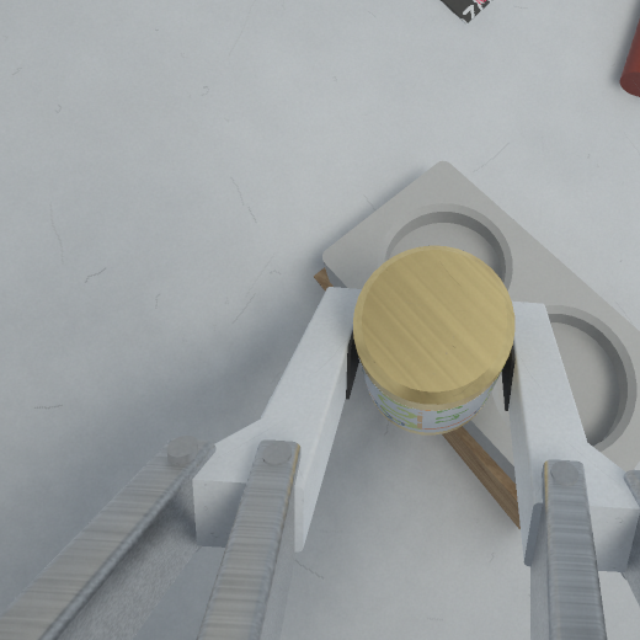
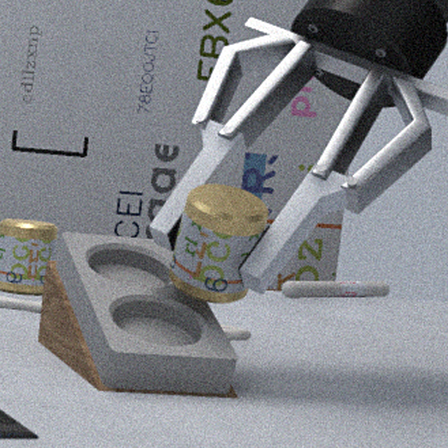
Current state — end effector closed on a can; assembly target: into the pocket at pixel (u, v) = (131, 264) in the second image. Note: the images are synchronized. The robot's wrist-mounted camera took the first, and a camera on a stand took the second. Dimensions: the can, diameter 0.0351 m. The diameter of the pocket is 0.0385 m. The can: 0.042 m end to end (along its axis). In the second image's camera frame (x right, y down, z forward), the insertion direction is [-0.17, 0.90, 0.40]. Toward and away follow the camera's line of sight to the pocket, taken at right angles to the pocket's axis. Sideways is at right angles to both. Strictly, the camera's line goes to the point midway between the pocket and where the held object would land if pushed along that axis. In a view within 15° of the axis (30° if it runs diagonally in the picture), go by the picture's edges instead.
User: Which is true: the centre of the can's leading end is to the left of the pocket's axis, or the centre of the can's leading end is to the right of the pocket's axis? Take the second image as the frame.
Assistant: Right
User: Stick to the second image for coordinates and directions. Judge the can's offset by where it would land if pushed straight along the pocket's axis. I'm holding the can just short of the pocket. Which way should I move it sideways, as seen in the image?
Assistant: Left.
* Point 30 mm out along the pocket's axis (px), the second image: [144, 205]
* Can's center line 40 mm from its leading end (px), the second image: [228, 203]
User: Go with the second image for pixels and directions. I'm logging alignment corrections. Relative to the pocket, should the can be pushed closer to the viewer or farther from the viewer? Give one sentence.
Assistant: It should be pushed farther from the viewer.
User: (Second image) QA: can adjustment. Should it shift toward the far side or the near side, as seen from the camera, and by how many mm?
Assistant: Far side, 16.0 mm
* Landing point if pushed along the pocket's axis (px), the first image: [430, 372]
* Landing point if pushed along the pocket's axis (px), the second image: [203, 298]
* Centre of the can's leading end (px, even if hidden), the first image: [430, 366]
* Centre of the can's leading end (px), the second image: [207, 285]
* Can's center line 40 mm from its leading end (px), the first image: [435, 319]
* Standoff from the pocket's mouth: 6.5 mm
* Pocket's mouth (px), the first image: [563, 376]
